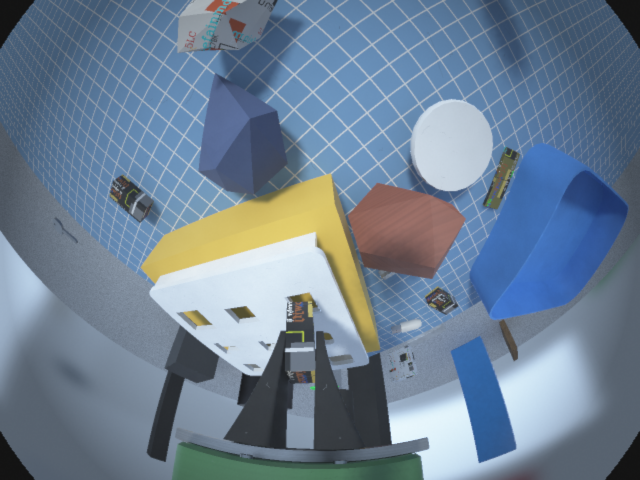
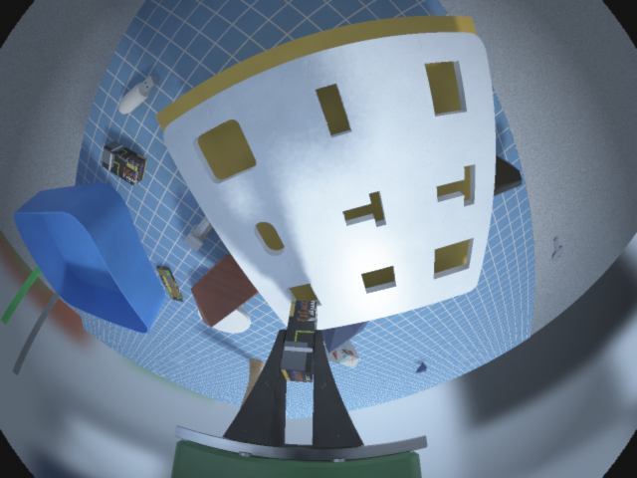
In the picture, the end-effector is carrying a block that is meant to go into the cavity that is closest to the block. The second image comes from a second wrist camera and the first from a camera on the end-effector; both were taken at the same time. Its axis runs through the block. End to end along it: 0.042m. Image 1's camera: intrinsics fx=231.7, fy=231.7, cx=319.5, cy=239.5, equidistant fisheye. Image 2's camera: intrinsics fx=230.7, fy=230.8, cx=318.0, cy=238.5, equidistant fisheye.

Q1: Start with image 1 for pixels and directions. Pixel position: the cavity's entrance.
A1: (303, 305)
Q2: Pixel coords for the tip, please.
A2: (300, 311)
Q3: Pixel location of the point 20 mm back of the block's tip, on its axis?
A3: (301, 340)
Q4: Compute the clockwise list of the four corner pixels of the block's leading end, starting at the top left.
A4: (287, 302), (311, 301), (312, 319), (291, 320)
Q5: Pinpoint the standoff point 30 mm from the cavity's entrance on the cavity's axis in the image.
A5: (301, 348)
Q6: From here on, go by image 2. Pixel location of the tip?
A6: (305, 309)
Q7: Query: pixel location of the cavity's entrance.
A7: (303, 297)
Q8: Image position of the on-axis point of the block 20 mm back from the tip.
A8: (301, 339)
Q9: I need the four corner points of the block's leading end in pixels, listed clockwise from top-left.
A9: (292, 300), (315, 301), (316, 318), (295, 317)
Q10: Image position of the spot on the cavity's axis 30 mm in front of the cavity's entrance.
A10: (301, 341)
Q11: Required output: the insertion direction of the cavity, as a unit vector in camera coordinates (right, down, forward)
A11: [0.00, -0.60, 0.80]
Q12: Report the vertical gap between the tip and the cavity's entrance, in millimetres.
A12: 6.9
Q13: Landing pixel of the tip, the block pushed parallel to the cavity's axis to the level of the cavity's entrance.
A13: (305, 300)
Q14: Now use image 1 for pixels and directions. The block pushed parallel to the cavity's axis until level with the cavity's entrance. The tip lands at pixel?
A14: (301, 302)
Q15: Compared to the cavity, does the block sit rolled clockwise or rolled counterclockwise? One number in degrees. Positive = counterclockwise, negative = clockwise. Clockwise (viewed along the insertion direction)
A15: -16.9
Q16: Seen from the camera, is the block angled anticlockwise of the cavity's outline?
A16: No
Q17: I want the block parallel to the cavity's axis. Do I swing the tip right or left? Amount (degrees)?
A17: 3.5 degrees right
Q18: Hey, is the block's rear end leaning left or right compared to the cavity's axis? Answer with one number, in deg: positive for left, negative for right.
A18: -3.5
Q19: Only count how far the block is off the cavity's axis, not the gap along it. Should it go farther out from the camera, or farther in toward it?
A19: Farther out from the camera, 3.1 mm.
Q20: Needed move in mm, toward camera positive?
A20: -3.1 mm
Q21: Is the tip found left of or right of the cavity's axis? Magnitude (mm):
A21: 1.5 mm left
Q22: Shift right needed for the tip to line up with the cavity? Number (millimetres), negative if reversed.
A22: 1.5
